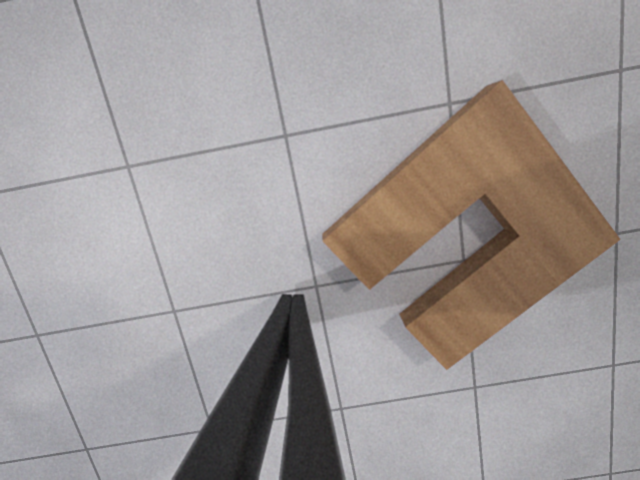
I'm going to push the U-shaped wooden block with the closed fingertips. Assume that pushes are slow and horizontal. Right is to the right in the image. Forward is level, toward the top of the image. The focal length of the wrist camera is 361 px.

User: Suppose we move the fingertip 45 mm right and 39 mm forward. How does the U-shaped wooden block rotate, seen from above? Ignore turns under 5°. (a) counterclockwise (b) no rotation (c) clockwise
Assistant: c

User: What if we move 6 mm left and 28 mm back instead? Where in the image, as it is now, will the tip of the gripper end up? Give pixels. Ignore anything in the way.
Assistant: (279, 377)

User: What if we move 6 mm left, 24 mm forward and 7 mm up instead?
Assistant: (274, 260)

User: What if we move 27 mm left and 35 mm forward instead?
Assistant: (218, 226)

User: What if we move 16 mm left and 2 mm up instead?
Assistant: (251, 317)
